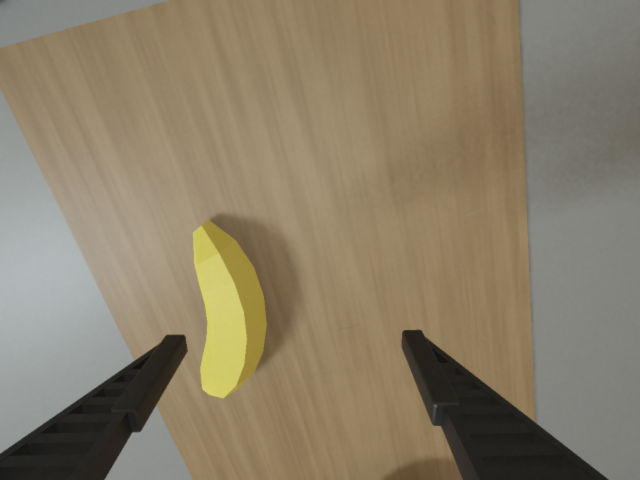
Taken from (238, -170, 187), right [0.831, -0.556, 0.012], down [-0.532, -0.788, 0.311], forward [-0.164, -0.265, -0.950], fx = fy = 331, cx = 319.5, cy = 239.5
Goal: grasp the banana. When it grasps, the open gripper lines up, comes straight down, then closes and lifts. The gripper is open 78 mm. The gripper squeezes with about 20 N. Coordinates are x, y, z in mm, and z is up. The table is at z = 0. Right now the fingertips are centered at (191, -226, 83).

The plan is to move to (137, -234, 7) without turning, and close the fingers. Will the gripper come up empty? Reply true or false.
false

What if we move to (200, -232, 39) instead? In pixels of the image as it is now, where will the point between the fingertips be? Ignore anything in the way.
(321, 285)

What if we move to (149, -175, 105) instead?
(64, 328)

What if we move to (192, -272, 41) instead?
(351, 353)

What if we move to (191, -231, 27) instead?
(307, 284)
